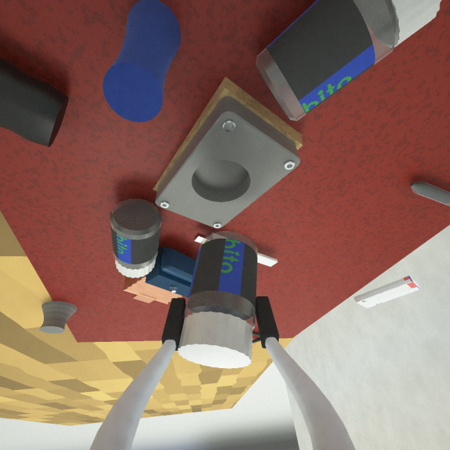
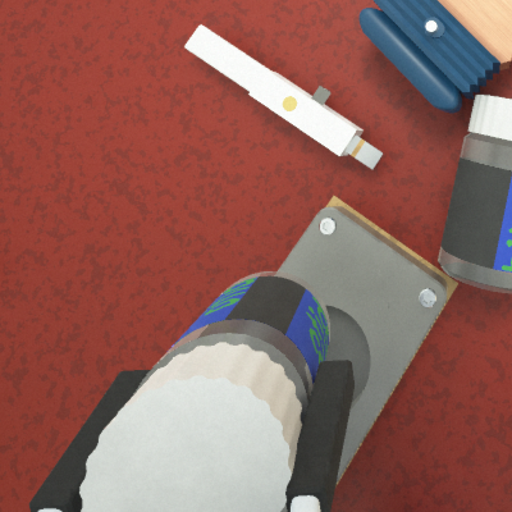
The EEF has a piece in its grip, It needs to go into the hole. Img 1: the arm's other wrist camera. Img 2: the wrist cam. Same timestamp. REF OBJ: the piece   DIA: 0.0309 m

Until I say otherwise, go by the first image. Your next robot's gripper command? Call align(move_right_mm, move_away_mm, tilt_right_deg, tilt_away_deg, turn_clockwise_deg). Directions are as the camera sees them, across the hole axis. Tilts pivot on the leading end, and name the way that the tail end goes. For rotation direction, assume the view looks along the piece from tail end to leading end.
align(-3.3, -16.6, 8, 8, 0)

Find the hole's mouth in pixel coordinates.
(221,182)

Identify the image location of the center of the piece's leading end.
(229,247)

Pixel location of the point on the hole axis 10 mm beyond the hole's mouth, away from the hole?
(221,196)

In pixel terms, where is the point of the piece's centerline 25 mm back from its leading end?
(223,289)

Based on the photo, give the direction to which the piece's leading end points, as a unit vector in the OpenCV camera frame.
[0.12, -0.73, 0.68]

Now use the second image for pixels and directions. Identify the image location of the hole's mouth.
(316,364)

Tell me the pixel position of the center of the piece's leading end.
(268,332)

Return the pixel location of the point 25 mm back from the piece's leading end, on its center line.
(241,382)

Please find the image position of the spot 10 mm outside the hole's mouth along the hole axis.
(306,375)

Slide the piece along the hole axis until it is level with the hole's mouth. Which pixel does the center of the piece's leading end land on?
(305,305)

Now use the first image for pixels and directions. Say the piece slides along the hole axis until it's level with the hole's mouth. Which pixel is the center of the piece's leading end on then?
(227,202)

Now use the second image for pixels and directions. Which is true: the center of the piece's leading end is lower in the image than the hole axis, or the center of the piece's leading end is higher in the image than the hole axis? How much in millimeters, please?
16 mm higher

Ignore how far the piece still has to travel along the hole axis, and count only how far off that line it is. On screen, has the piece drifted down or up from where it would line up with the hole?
Up
